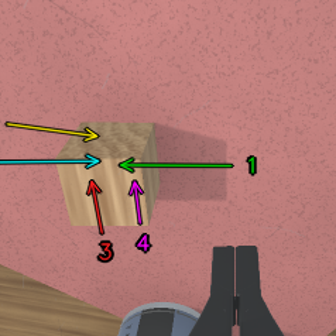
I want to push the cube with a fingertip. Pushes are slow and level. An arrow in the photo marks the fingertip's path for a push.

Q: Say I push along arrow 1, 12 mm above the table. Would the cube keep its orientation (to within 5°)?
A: Yes
